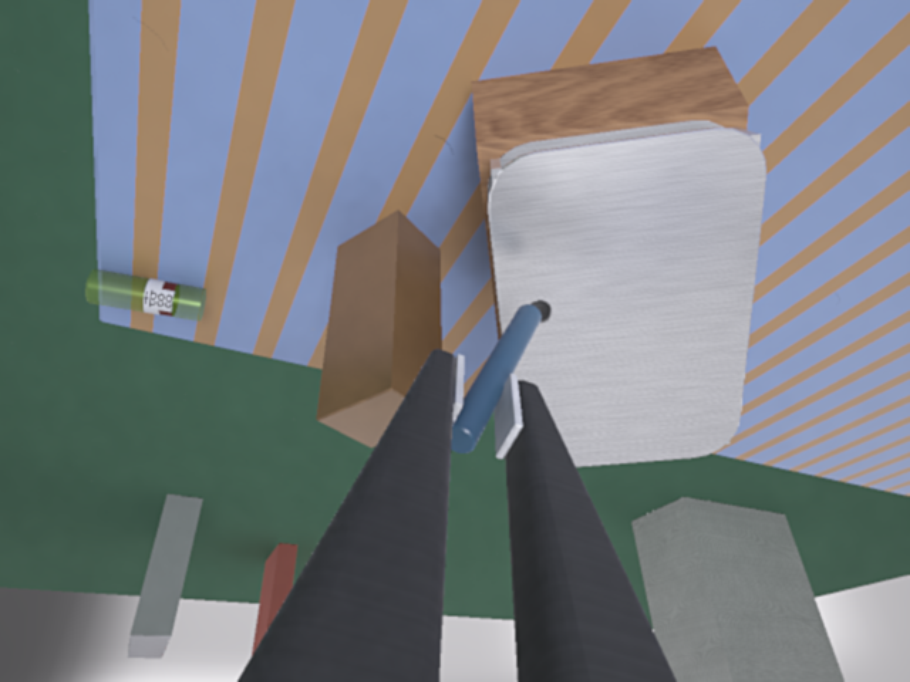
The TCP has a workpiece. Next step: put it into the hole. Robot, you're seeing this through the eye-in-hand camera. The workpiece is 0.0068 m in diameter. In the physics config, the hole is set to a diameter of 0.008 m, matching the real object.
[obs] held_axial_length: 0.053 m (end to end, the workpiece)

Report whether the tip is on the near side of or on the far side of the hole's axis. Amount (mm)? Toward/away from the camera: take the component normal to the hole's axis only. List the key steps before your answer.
Tip at (529, 315), hole at (539, 312)
Gap along the axis ≈ 29.9 mm
Pushed straight in, it lands at (521, 276)
Its miss has a component of 39.5 px to the near side
Scale that way ≈ 2.94 px/mm
Offset = 39.5 / 2.94 = 13.4 mm
Final answer: near side, 13.4 mm
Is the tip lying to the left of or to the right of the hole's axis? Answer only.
left
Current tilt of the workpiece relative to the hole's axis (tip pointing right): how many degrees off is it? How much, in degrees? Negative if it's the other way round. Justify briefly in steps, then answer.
Tip at (529, 315)
50 mm back along its center line: (463, 430)
If it were straight, that would be at (549, 423)
The difference has a component of 86.2 px left
At about 5.18 px/mm, that's 86.2 / 5.18 = 16.6 mm
Its tail end leans asin(16.6 / 50) = 19° that way, so its tip points right
Final answer: +19
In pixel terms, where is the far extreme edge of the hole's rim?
(541, 323)
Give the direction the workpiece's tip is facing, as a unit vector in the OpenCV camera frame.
[0.36, -0.50, 0.79]
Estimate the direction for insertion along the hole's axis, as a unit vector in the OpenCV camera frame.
[0.04, -0.46, 0.89]
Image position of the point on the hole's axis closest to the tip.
(549, 356)
